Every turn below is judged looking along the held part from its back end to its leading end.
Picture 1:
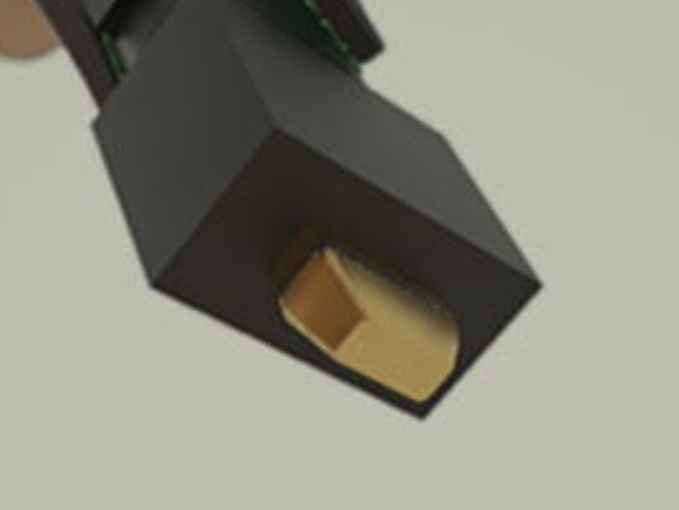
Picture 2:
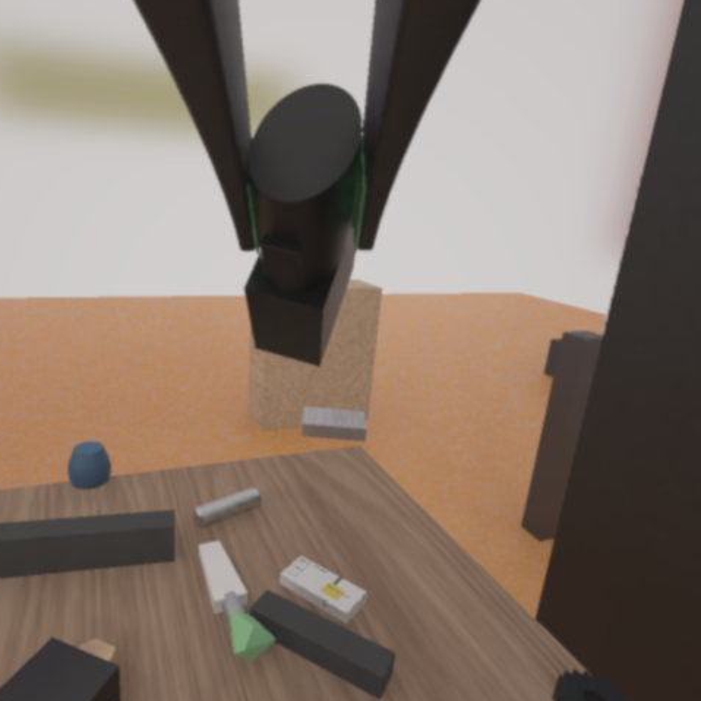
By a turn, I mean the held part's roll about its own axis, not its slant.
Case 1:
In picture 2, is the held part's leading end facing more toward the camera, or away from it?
Away

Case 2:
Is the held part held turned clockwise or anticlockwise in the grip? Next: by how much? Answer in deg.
Clockwise, 18 deg
